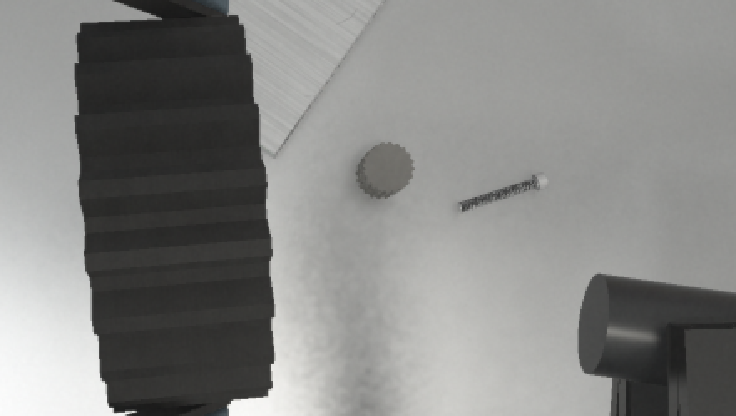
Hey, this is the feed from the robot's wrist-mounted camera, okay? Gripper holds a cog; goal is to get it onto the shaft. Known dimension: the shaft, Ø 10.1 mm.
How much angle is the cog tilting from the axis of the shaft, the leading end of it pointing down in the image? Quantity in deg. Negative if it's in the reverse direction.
-13
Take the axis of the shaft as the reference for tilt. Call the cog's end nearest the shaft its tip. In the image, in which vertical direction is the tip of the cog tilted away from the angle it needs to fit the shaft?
Up
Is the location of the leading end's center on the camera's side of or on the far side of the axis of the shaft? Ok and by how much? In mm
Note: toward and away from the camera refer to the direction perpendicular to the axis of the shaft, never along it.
far side, 2.8 mm
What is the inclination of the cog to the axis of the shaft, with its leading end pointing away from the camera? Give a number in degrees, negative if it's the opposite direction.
+11
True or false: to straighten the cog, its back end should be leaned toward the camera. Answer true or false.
false
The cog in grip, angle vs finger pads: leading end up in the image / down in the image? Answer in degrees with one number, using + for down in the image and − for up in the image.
-5
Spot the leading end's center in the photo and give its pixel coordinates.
[249, 206]
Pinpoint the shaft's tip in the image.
[592, 323]
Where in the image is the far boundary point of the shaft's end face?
[579, 319]
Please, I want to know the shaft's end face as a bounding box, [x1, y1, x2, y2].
[577, 273, 609, 374]
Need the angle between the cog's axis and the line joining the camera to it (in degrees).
85 degrees
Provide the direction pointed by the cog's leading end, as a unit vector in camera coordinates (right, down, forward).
[0.99, -0.08, 0.13]
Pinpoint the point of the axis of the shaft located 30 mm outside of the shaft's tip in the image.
[294, 280]
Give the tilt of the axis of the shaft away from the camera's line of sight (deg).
74 degrees
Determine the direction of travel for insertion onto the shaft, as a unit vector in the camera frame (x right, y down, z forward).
[0.99, 0.14, -0.07]
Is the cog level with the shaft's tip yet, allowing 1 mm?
no
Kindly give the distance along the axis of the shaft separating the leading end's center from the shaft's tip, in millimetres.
36.0 mm
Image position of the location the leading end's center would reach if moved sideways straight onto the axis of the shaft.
[236, 271]
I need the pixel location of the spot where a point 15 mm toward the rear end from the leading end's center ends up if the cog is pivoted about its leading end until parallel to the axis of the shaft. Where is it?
[111, 187]
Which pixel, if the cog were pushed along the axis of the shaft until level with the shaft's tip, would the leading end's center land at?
[593, 254]
